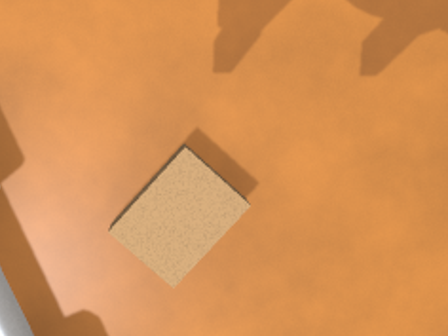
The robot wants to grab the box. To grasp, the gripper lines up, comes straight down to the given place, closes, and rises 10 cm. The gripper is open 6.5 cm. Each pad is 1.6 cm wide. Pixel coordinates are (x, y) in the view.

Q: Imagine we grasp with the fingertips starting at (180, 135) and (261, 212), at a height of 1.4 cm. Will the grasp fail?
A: No.
